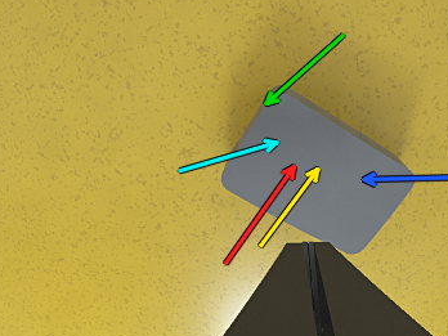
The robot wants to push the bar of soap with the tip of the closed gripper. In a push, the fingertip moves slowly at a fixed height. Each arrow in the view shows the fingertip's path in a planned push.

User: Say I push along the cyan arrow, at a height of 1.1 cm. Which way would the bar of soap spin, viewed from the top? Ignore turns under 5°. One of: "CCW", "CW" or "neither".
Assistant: CW
